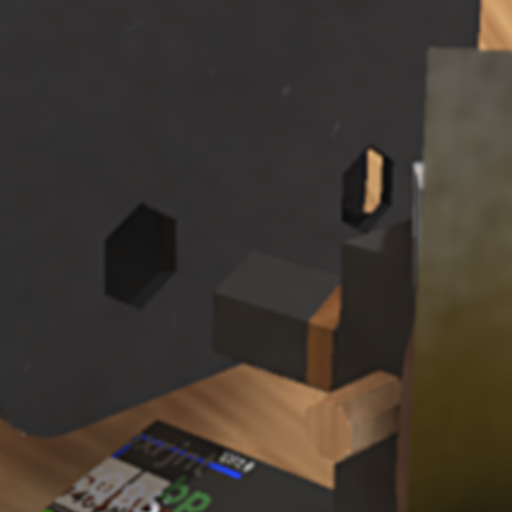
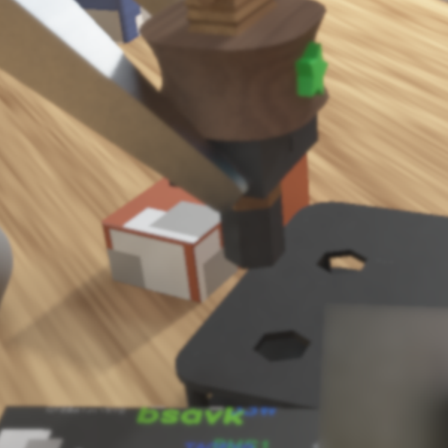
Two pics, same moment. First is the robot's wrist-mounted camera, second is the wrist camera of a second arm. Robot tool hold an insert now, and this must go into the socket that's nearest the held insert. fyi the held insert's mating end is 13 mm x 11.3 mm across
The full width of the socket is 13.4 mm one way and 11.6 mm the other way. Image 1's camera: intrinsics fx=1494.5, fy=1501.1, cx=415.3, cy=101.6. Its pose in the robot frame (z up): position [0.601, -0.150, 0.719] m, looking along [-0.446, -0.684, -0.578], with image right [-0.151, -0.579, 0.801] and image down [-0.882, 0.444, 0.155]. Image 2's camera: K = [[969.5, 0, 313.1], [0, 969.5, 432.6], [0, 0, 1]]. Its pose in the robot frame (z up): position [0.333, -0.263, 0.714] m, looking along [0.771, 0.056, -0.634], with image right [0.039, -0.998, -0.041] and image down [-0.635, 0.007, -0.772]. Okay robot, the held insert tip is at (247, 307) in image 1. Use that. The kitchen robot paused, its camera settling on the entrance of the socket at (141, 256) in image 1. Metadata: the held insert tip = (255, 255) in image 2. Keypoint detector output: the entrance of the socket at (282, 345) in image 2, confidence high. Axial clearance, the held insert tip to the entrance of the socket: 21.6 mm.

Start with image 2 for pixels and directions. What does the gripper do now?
Move the insert 4.2 mm right and 2.2 mm closer to the camera. Then guide it straight in.
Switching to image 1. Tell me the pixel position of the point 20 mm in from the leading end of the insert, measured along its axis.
(394, 354)
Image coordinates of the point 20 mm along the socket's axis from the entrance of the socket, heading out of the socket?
(266, 295)
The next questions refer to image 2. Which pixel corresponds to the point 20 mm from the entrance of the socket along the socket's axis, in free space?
(276, 266)
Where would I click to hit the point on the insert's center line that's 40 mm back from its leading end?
(237, 62)
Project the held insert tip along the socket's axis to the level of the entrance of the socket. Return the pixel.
(262, 341)
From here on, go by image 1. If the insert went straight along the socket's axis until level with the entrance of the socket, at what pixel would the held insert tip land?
(110, 264)
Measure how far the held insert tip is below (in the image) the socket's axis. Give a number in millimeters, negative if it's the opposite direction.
1.9
